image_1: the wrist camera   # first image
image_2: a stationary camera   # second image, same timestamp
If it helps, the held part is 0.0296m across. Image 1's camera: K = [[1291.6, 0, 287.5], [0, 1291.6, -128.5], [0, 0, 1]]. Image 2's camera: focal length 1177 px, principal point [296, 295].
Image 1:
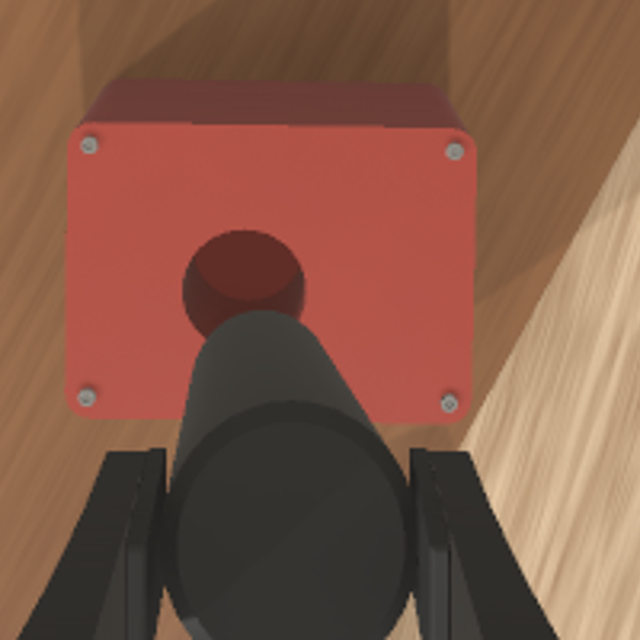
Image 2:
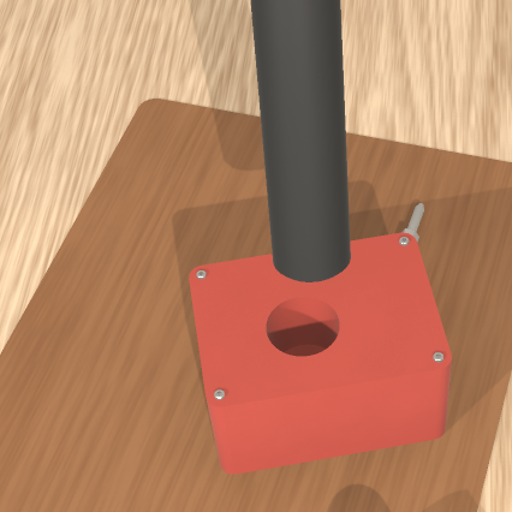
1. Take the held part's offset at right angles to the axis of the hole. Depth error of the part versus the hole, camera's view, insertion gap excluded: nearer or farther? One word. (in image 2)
nearer

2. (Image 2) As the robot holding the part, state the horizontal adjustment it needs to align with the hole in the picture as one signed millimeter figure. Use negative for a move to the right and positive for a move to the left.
+5.6 mm

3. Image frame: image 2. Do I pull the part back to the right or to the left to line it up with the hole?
left

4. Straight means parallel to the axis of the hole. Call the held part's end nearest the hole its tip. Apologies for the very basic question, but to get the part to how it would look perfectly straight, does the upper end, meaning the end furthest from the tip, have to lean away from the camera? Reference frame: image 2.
No

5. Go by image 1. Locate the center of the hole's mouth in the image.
[244, 291]

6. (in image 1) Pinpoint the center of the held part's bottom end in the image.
[261, 383]

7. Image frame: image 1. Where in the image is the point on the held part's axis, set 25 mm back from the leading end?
[265, 401]

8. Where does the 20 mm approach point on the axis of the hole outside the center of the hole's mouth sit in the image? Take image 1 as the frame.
[241, 322]

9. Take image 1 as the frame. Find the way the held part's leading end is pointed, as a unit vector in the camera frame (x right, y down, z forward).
[-0.04, 0.25, 0.97]

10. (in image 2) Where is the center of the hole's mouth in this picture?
[302, 326]

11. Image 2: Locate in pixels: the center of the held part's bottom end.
[312, 262]

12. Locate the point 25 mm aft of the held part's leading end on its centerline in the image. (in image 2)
[308, 206]

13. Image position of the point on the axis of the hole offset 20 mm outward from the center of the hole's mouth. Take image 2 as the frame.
[300, 296]

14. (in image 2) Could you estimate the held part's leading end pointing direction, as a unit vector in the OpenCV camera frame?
[0.06, 0.81, 0.58]

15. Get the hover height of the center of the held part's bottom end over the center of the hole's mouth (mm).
43.9

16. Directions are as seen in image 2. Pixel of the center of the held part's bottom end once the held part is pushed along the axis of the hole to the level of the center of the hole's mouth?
[316, 330]

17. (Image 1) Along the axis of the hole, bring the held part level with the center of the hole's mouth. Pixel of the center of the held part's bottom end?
[265, 305]
